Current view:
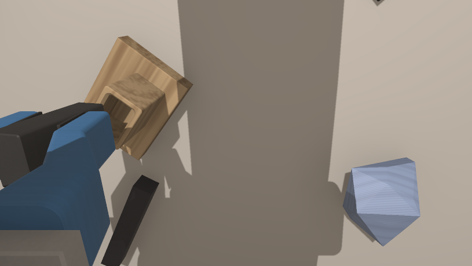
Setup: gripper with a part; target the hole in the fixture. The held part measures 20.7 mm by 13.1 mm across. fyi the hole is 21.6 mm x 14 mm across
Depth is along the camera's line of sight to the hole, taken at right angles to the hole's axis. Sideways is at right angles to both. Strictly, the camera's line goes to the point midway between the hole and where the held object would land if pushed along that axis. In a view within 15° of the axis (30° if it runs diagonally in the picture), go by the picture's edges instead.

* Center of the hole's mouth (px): [111, 119]
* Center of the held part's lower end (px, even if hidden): [94, 124]
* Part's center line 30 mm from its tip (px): [35, 151]
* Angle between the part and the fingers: 11°
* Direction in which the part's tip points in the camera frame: [0.19, -0.32, 0.93]
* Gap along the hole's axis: 8 mm
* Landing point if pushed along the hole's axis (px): [104, 118]
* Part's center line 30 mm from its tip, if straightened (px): [43, 156]
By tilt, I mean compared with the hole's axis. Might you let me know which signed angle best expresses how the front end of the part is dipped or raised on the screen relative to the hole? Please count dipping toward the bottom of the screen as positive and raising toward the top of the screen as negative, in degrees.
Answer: +5°
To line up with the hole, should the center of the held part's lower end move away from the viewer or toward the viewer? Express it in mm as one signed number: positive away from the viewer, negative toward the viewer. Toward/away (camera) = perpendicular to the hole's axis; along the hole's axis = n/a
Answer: -3
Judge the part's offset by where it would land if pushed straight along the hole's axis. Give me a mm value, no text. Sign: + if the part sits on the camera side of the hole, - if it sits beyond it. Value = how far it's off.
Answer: -3
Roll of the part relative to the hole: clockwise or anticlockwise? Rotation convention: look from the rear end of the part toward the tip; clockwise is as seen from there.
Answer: Anticlockwise
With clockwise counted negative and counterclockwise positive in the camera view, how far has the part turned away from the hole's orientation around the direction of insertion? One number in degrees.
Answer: +37°
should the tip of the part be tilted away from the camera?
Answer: yes
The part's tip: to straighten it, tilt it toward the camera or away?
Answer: Away, by 3°.
